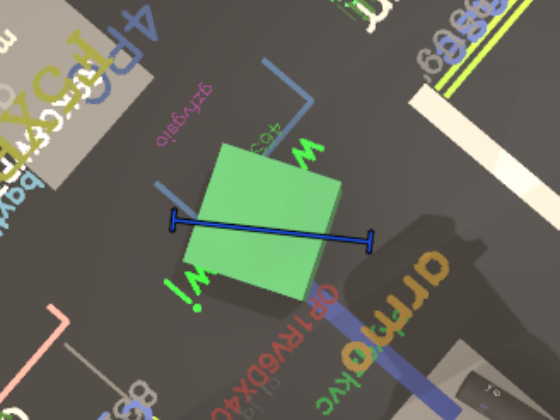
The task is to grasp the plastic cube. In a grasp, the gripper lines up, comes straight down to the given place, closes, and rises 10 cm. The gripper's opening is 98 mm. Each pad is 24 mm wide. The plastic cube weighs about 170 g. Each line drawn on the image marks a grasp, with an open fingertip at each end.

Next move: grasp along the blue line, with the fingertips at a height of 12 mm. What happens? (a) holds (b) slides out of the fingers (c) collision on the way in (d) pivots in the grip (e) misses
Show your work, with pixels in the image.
Open fingertips: (173, 220) and (370, 242)
Way in: clear.
The fingers overlap it by 45 mm from their tips.
Width at the pads: 62 mm
Once gripped, the pads press on it about 10° from head-on.
Weight: about 170 g
Center of mass: (266, 226), 1 mm horizontally from the middle of where it's gripped
The pads can hold that.
Answer: a
